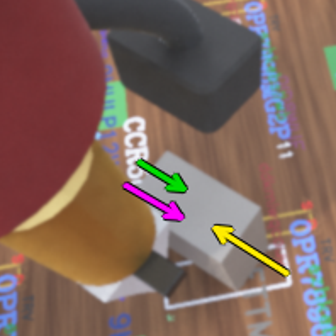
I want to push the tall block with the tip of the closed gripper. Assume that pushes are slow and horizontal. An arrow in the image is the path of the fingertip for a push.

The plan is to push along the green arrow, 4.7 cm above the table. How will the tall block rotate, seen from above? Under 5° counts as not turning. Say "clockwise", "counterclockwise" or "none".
clockwise
